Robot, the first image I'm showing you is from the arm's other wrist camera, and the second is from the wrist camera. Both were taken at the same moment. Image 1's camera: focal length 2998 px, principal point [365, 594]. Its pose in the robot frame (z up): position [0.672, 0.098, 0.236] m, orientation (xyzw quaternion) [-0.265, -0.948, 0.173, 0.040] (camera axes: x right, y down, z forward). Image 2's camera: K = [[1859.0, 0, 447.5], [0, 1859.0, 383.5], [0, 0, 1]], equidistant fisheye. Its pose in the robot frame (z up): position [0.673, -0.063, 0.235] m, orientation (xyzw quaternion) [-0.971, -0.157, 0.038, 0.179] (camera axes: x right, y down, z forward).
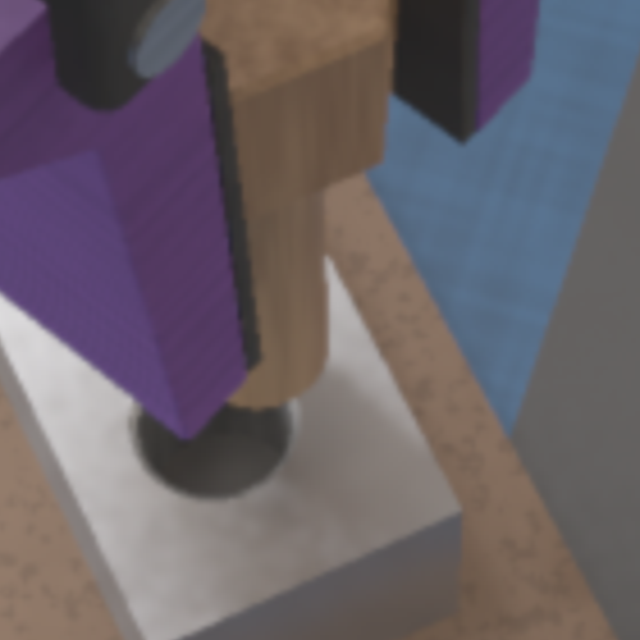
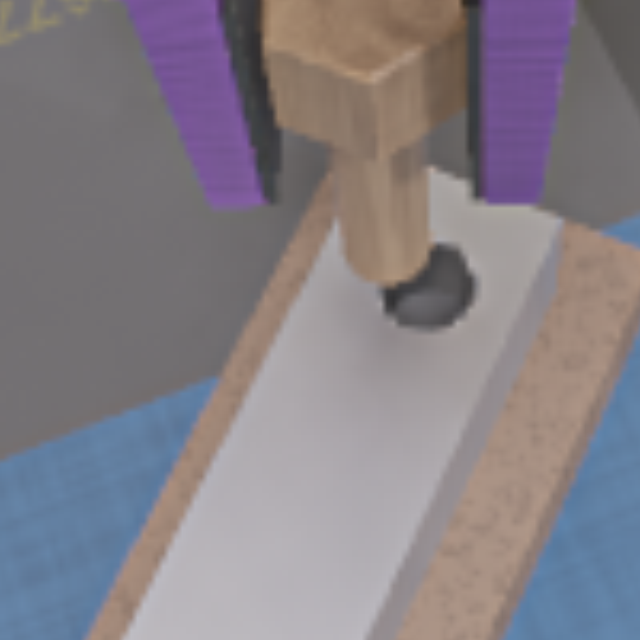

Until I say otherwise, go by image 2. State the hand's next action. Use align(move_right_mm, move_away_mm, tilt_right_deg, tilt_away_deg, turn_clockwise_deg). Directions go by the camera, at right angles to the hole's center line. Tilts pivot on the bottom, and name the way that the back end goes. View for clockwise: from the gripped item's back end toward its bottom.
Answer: align(4.0, -1.5, 0, -1, 0)
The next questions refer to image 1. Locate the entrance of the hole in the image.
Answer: [214, 421]
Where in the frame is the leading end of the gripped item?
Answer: [258, 342]
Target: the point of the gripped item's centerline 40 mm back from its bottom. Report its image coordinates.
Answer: [232, 46]
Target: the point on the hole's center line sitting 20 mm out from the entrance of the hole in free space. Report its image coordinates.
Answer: [194, 296]
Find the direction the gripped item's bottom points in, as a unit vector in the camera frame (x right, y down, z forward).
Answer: [0.00, 0.34, 0.94]
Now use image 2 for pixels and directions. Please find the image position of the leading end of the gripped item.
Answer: [386, 244]
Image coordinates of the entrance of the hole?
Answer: [425, 283]
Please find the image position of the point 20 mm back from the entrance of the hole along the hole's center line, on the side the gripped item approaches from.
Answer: [420, 205]
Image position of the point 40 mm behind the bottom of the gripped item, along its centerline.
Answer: [367, 50]
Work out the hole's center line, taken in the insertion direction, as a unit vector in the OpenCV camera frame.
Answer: [0.02, 0.36, 0.93]
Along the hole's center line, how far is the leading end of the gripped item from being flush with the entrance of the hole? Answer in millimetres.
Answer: 8 mm
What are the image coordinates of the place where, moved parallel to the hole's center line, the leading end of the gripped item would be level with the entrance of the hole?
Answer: [390, 274]
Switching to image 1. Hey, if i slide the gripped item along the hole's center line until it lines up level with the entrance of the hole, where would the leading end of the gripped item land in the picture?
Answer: [264, 390]
